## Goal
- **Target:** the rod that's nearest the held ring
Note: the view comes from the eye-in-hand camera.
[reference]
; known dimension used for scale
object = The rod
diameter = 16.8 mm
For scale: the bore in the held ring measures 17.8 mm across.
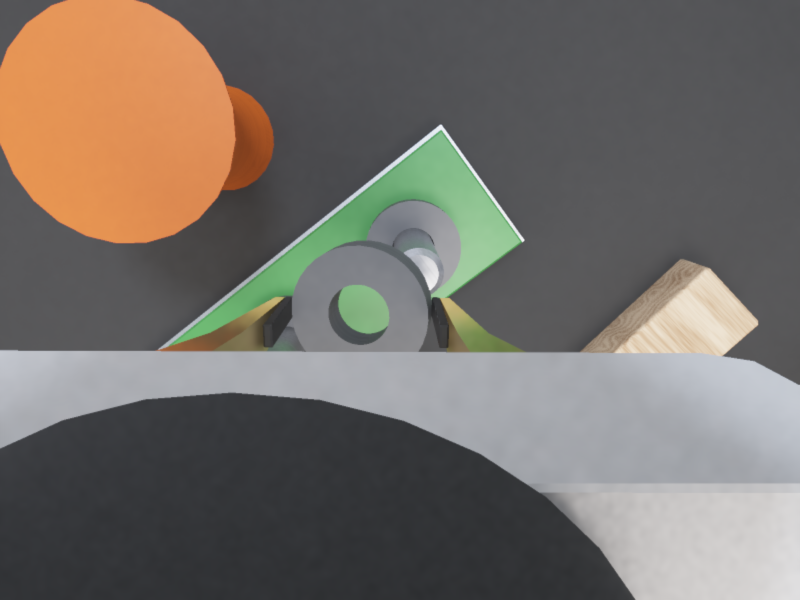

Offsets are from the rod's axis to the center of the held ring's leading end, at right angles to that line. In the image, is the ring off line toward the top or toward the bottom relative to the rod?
Toward the bottom

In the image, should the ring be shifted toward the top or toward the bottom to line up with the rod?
Toward the top

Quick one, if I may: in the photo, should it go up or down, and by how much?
Up, 6.7 mm

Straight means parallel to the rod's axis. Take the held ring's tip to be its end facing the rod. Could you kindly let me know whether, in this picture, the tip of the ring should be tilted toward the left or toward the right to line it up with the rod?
The tip should be tilted toward the left.

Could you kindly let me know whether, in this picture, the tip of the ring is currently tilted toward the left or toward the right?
The tip is tilted toward the right.

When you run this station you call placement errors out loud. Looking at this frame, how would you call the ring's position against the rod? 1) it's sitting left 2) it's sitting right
1

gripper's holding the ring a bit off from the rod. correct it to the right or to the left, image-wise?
to the right
